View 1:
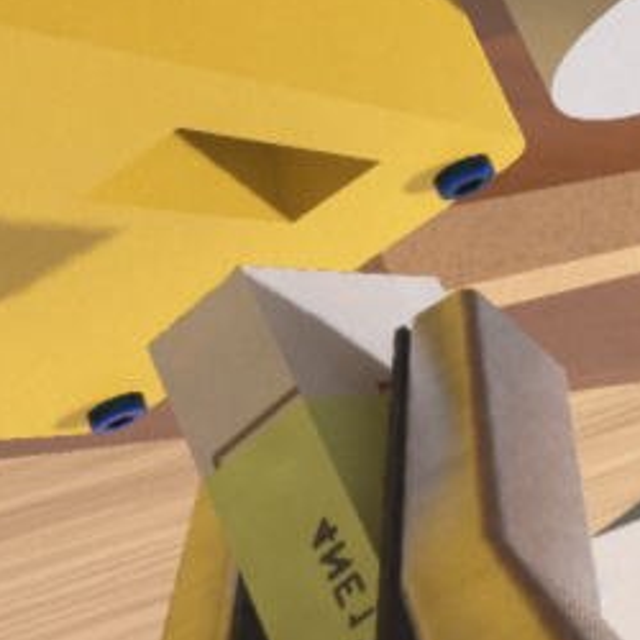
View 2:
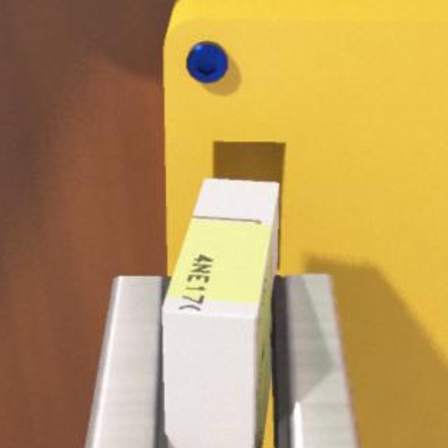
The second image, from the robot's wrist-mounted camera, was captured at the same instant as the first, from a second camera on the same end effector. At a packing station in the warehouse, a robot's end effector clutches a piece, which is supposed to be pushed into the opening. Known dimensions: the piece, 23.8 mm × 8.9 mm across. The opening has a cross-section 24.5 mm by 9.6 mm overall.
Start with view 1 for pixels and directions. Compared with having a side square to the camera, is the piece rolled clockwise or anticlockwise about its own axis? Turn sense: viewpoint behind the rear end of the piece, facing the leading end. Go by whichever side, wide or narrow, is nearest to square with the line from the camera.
Anticlockwise
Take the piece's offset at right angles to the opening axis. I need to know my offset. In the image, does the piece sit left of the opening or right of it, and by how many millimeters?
Right of it, 1 mm
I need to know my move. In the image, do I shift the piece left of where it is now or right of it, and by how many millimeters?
Left of it, 1 mm
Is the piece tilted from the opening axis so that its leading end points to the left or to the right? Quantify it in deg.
Left, 5°
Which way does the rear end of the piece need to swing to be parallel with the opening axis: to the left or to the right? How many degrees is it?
Left, 5°
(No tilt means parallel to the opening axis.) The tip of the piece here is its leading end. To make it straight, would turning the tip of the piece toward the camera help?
Yes
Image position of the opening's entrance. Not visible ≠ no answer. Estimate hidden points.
[241, 179]
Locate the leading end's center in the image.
[301, 307]
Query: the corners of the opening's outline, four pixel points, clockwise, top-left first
[77, 201], [178, 127], [382, 161], [292, 223]
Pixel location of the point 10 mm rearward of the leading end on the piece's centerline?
[363, 435]
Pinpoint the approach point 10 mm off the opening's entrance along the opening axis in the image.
[286, 305]
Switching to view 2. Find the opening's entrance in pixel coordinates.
[248, 224]
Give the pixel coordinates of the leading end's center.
[241, 265]
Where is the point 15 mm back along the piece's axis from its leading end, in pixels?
[224, 344]
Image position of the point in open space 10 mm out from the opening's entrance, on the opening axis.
[247, 267]
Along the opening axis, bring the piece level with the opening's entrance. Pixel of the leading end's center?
[242, 220]
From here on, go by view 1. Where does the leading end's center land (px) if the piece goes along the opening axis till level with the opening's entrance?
[252, 175]
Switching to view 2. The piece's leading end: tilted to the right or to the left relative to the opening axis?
Right
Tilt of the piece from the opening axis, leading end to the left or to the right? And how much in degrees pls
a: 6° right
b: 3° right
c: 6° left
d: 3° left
a
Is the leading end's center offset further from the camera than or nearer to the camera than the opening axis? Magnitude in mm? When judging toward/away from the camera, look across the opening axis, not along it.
Nearer, 1 mm
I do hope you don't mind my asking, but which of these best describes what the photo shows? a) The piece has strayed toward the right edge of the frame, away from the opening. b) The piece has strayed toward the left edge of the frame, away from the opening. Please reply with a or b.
b
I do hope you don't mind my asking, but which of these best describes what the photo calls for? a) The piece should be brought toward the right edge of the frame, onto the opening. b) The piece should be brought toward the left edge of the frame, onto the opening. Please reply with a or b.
a
